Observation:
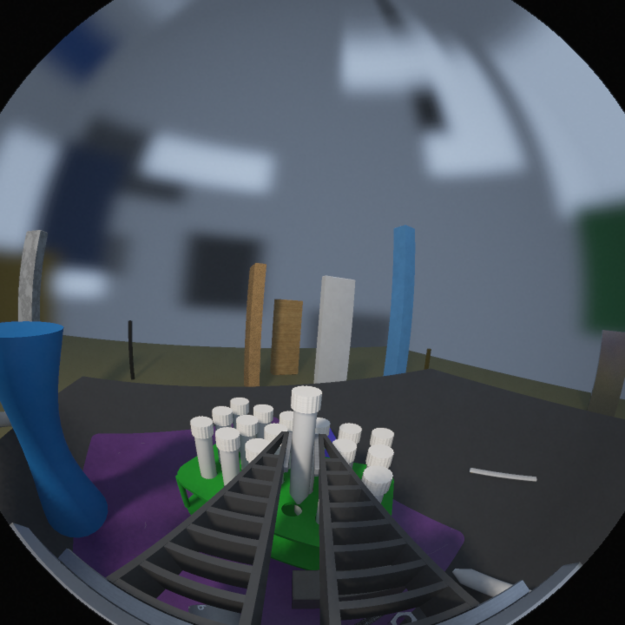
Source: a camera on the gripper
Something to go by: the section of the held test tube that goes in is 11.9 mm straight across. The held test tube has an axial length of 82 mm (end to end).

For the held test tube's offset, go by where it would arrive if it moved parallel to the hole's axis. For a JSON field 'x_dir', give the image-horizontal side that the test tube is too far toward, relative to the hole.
right
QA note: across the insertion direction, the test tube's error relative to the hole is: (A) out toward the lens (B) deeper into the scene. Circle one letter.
B
